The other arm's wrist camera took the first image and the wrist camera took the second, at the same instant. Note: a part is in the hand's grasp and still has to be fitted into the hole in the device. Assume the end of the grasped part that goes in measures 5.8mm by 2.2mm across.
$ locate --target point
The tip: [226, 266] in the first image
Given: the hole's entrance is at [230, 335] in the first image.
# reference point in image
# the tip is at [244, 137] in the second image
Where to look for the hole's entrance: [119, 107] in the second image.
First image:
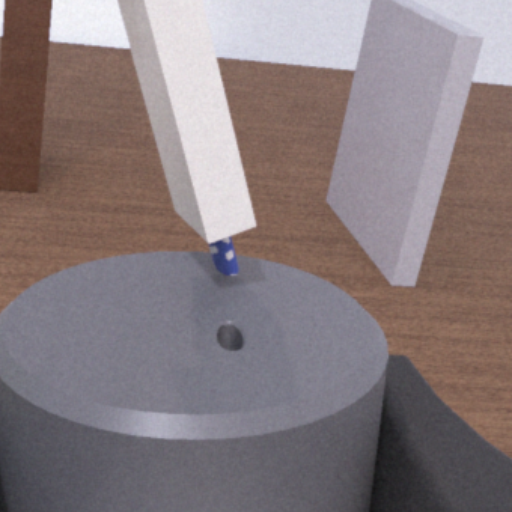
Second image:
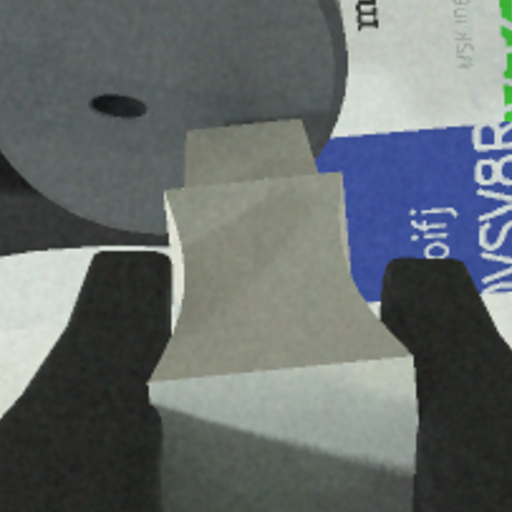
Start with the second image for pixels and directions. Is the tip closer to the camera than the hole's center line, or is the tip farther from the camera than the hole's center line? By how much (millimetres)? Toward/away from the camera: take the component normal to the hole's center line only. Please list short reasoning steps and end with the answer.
The second image: tip at [244, 137], hole at [119, 107]
The first image: tip at [226, 266], hole at [230, 335]
Let g be the gap along the axis, d the offset away from the second image's camera, and s the offset to the right in the second image
s ≈ 13.4 mm
In the second image it looks 1.5 mm out along the axis: 0.44 g + 0.89 d - 0.08 s = 1.5
In the first image it looks 7.4 mm out along the axis: 0.89 g + 0.09 d + 0.44 s = 7.4
Solving: g = 1.5 mm, d = 2.2 mm
=> 2.2 mm farther
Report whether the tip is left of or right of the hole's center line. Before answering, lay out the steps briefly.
Tip at [244, 137], hole at [119, 107]
Gap along the axis ≈ 1.5 mm
Pushed straight in, it lands at [244, 131]
Its miss has a component of 125.6 px right
Scale that way ≈ 9.39 px/mm
Offset = 125.6 / 9.39 = 13.4 mm
=> Right
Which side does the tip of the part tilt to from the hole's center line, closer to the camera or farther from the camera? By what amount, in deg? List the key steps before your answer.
If it were straight, the part would be seen about 27° from end-on
It's seen about 12° from end-on
Its rear end leans 27 - 12 = 15° closer to the camera, so its tip points farther from the camera
=> 15° farther
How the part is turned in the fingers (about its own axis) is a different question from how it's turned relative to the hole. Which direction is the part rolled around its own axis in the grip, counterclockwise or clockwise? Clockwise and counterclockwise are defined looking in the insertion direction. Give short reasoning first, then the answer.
Across its tip, its midline runs from [218, 140] to [270, 135]
Square in the fingers, that would run from [218, 137] to [270, 138]
So it's rolled about 7° counterclockwise
=> Counterclockwise
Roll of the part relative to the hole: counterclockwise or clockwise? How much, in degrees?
15° counterclockwise
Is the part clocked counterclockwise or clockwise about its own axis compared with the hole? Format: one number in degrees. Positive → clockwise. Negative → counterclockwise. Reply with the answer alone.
-15
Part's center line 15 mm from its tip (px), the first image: [192, 137]
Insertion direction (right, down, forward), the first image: [0.01, 0.90, 0.44]
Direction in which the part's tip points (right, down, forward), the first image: [0.28, 0.86, 0.44]
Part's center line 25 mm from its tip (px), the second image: [252, 193]
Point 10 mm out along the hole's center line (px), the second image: [114, 151]
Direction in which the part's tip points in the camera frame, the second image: [0.01, -0.23, 0.97]
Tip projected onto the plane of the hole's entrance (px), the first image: [225, 279]
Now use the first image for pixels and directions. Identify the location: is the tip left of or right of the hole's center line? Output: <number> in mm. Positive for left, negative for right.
0.7
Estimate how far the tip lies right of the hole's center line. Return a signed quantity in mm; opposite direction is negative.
-0.7
